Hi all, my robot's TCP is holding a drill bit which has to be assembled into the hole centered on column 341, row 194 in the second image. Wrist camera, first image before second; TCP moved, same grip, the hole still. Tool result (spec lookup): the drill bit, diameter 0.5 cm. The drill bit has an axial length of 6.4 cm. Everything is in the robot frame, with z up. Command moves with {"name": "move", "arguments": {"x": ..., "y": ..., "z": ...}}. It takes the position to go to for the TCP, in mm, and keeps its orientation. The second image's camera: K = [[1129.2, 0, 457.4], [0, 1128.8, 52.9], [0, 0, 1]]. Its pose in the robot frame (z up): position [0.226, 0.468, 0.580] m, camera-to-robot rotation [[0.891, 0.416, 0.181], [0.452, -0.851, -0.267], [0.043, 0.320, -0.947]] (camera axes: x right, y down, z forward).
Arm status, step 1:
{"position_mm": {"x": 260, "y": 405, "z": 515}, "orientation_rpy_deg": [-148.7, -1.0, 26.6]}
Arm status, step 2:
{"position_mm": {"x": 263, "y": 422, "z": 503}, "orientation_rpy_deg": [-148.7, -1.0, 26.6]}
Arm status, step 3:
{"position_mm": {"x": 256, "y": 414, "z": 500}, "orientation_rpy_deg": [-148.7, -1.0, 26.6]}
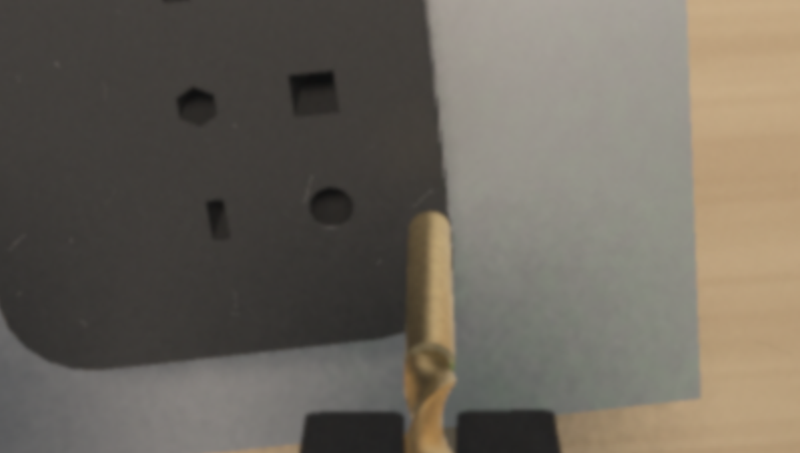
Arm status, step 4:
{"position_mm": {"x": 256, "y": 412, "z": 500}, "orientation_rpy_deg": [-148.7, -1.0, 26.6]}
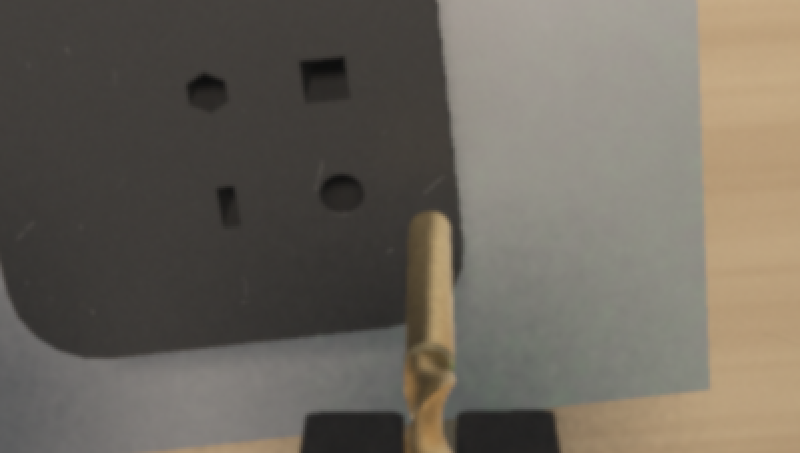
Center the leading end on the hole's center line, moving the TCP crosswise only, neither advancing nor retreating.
{"name": "move", "arguments": {"x": 245, "y": 409, "z": 500}}

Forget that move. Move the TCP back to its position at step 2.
{"name": "move", "arguments": {"x": 263, "y": 422, "z": 503}}

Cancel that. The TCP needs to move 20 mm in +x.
{"name": "move", "arguments": {"x": 276, "y": 412, "z": 500}}
